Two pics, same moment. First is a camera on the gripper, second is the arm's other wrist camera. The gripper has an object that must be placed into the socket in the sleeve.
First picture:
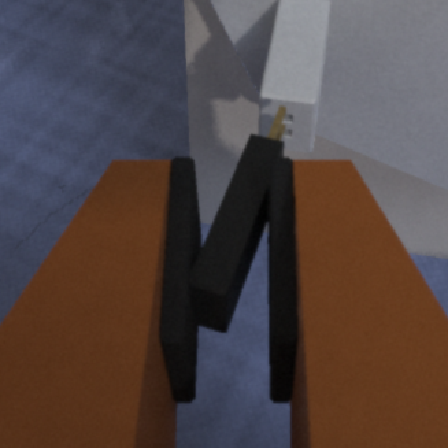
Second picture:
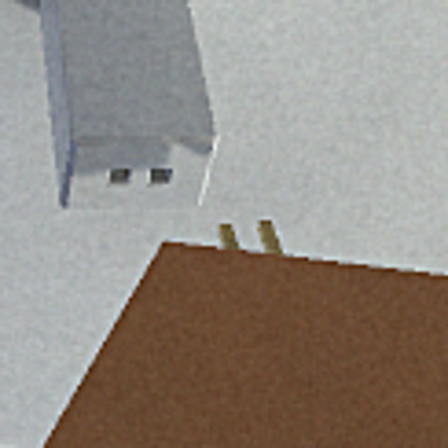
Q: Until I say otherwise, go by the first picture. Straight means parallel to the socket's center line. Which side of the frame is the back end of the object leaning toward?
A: Left
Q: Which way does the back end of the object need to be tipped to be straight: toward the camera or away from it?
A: The back end needs to be tipped away from the camera.
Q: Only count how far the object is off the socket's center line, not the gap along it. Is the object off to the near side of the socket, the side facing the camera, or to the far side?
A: near
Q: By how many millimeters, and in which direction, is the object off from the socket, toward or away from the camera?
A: 6.0 mm toward the camera
